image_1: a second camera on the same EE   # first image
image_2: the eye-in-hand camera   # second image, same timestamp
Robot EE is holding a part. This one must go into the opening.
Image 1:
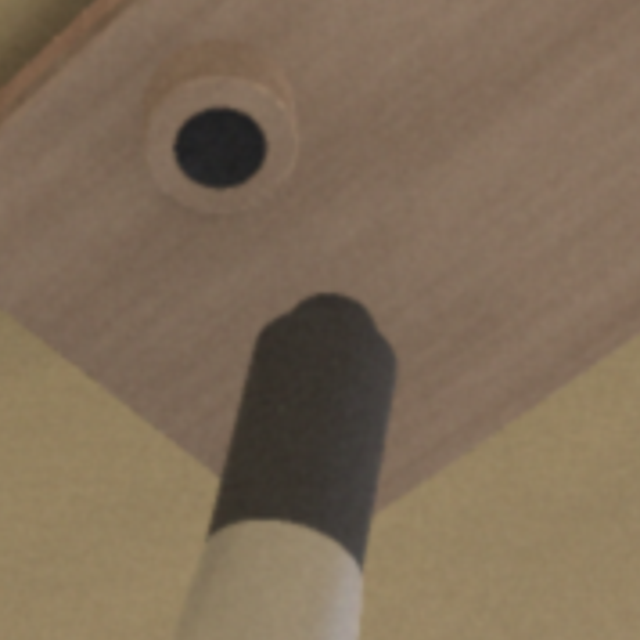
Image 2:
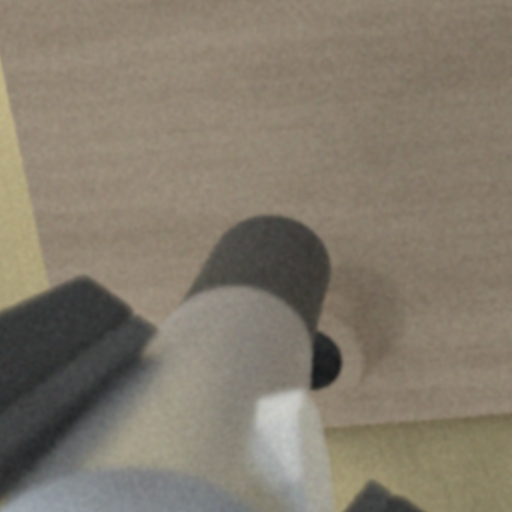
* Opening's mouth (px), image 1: (220, 148)
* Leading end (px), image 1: (332, 325)
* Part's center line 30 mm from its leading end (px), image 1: (283, 558)
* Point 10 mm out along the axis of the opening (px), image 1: (223, 205)
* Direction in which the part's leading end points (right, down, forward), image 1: [0.18, -0.76, 0.63]
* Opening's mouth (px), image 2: (310, 360)
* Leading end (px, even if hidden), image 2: (276, 256)
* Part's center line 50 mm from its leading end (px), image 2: (200, 438)
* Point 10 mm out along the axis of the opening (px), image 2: (283, 389)
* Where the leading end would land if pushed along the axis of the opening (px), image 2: (303, 236)
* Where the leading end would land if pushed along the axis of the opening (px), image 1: (326, 269)
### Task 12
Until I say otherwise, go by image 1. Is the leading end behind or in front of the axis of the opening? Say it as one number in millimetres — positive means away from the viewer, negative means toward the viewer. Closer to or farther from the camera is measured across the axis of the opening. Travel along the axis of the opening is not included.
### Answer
15.3
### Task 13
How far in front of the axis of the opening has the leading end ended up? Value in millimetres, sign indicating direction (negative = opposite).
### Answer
-15.3
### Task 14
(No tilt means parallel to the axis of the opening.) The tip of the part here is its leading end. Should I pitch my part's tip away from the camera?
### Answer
Yes.
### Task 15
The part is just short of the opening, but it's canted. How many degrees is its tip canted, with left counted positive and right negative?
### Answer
-13°
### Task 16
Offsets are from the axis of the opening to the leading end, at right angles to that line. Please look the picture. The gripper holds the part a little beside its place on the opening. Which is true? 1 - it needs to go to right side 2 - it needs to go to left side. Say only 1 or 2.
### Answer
2
